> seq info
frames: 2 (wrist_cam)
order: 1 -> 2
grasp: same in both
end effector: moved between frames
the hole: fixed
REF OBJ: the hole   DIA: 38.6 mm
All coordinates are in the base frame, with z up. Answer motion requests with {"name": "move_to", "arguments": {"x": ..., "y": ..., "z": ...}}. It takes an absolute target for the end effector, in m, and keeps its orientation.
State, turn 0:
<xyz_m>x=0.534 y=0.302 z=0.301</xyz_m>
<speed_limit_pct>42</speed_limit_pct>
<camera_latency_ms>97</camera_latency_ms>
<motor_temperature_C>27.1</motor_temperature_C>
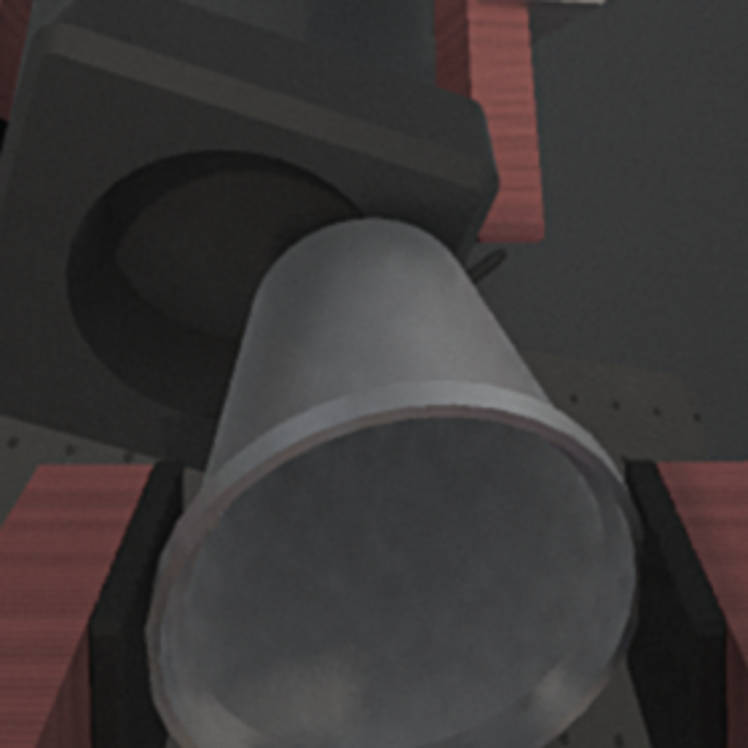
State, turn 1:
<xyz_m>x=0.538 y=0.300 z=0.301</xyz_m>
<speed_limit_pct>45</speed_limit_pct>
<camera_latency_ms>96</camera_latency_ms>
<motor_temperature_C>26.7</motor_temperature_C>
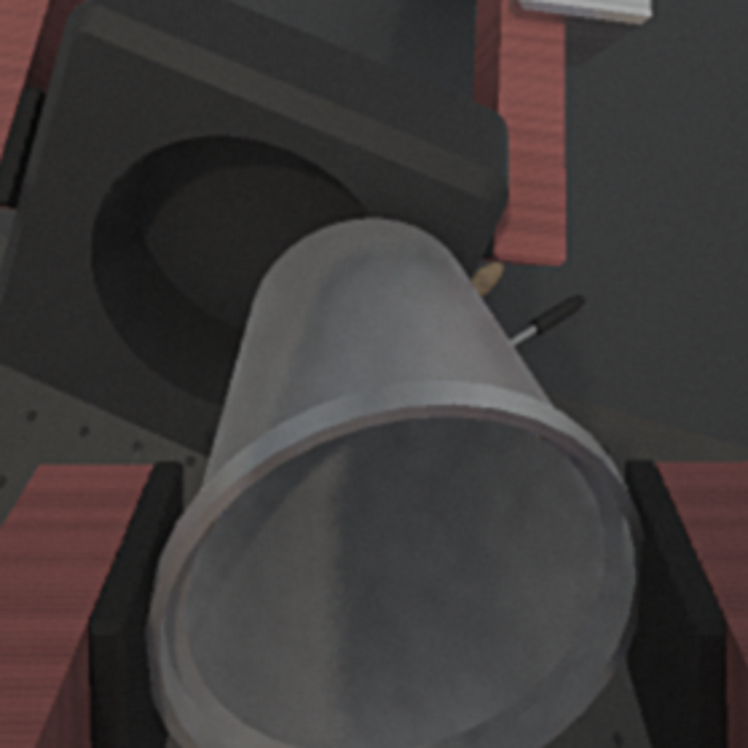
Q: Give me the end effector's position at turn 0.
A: x=0.534 y=0.302 z=0.301
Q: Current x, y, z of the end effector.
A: x=0.538 y=0.300 z=0.301
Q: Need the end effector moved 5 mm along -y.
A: {"name": "move_to", "arguments": {"x": 0.538, "y": 0.295, "z": 0.301}}
